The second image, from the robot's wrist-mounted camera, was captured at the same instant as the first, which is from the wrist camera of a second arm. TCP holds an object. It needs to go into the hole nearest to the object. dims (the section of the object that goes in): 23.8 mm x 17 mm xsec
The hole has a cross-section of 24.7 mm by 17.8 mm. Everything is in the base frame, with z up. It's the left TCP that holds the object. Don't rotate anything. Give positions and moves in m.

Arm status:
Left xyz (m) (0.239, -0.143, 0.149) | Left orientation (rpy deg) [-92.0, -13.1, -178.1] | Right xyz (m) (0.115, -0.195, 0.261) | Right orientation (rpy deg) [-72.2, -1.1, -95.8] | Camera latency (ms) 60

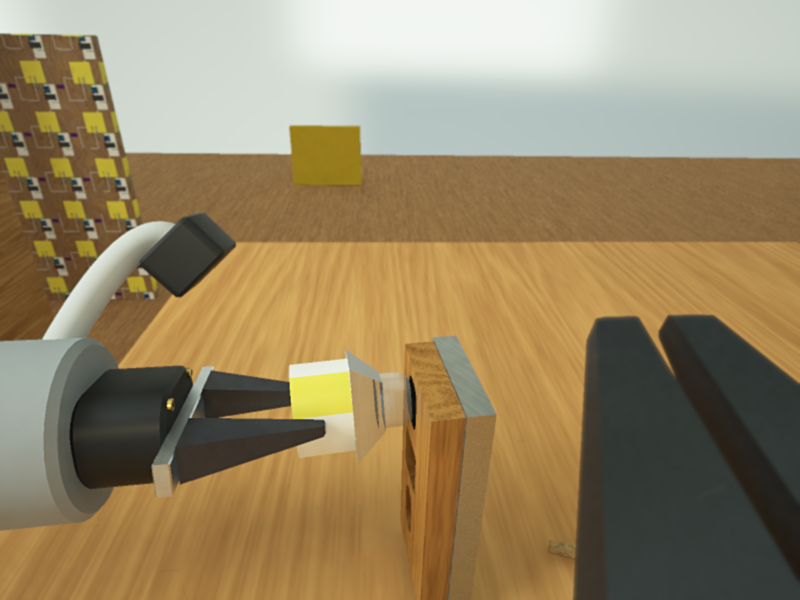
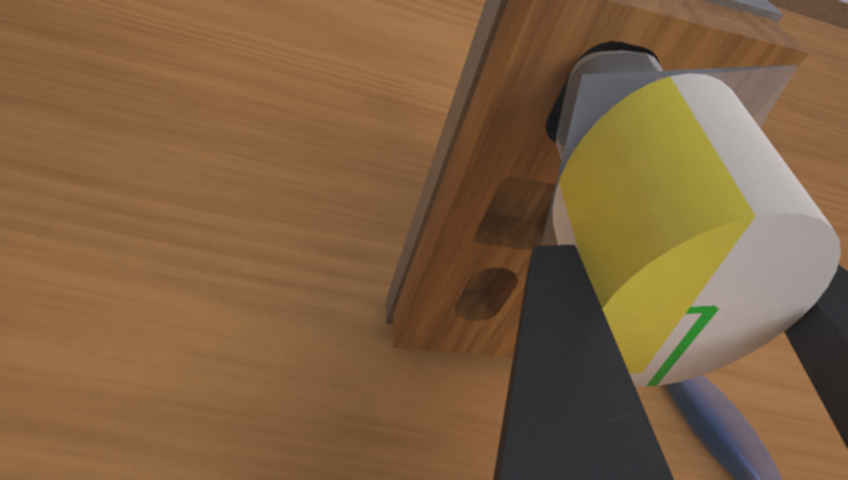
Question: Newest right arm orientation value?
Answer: [-72.2, -1.1, -95.8]
